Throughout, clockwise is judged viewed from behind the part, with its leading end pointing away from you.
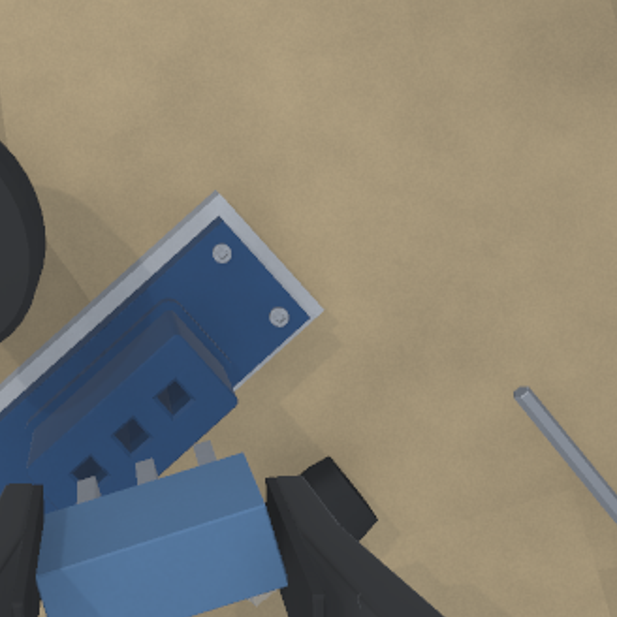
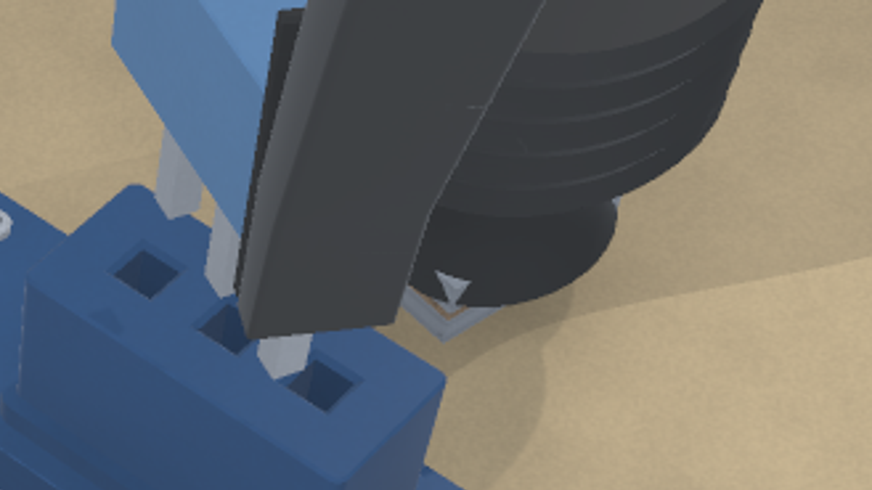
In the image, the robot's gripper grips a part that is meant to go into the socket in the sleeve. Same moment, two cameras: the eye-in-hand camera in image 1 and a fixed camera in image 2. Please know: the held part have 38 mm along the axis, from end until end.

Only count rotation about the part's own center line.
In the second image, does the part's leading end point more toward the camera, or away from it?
away
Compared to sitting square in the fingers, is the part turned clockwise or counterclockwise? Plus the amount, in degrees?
counterclockwise, 15°
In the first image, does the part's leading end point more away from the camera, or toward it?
away
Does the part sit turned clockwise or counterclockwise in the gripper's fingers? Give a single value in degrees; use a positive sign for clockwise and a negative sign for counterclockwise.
-15
